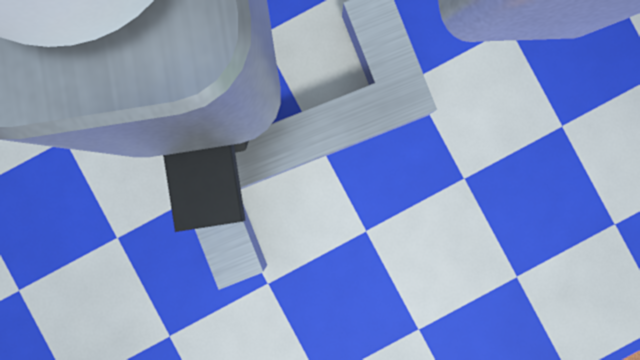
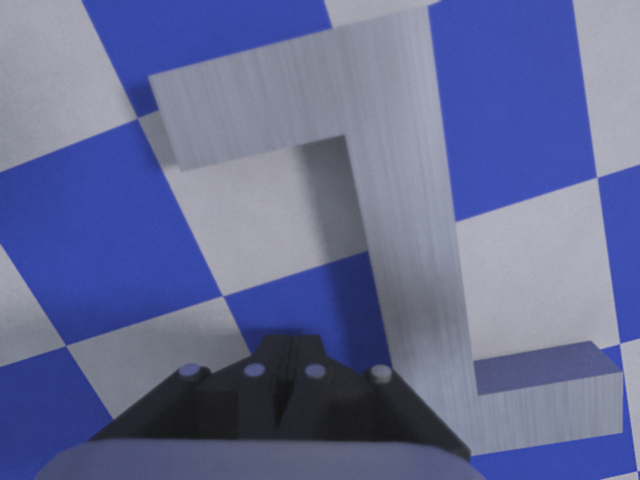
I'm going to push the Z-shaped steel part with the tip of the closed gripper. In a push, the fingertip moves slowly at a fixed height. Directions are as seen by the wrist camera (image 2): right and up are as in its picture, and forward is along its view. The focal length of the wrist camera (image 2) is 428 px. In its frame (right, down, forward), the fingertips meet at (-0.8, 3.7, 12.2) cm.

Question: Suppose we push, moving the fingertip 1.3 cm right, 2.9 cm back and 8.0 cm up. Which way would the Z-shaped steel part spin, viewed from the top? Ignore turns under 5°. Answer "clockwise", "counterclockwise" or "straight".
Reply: clockwise
